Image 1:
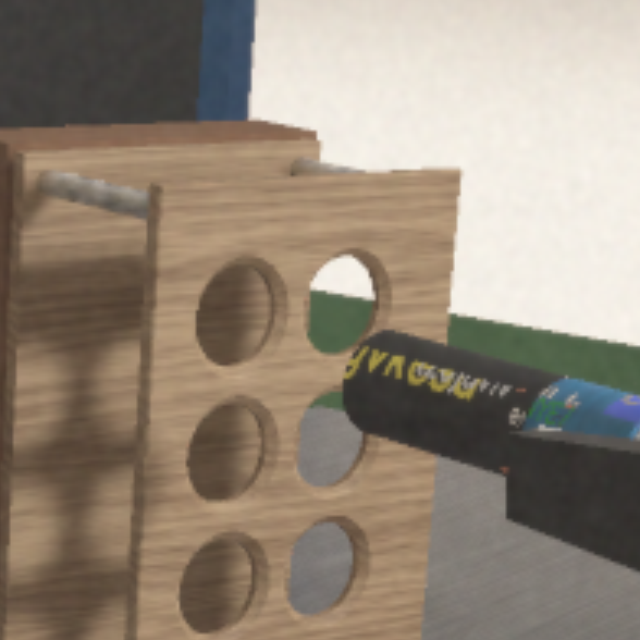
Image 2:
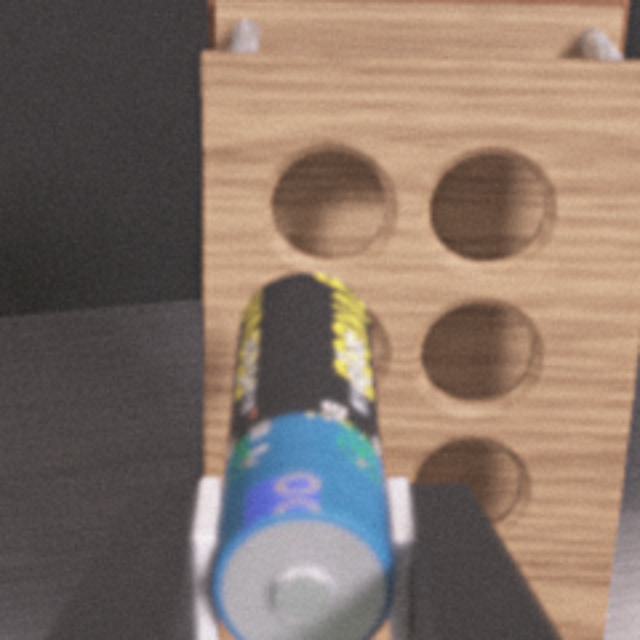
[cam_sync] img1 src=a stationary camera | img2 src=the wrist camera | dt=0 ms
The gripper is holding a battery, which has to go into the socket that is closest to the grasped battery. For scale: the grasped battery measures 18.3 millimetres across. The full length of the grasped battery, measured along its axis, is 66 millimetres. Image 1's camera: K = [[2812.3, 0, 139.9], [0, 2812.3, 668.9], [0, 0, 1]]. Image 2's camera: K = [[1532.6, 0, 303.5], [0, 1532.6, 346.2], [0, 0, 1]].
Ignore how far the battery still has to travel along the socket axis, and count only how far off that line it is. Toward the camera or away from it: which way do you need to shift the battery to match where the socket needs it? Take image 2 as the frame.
Toward
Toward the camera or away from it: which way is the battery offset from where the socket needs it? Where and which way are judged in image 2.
Away
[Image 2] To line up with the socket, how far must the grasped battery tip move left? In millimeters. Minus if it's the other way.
-4
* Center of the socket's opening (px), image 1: x=241, y=317
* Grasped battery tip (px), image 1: x=380, y=381
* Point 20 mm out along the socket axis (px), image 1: x=312, y=337
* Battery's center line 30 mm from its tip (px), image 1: x=502, y=417
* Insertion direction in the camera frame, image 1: [-0.61, -0.27, 0.75]
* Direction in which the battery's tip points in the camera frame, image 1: [-0.61, -0.27, 0.75]
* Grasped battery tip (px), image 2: x=304, y=332
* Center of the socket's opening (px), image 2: x=328, y=210
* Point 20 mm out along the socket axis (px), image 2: x=330, y=253
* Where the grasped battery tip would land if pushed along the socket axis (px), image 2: x=304, y=228
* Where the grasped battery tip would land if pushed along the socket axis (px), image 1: x=224, y=336
